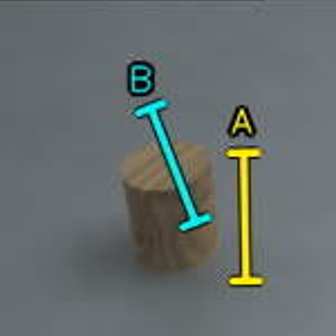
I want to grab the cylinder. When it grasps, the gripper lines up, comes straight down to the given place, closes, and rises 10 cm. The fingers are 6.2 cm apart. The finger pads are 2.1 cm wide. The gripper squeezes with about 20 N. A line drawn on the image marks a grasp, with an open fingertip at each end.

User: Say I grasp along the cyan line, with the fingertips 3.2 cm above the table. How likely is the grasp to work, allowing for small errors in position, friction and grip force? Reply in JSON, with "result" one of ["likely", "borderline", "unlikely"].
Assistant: {"result": "unlikely"}
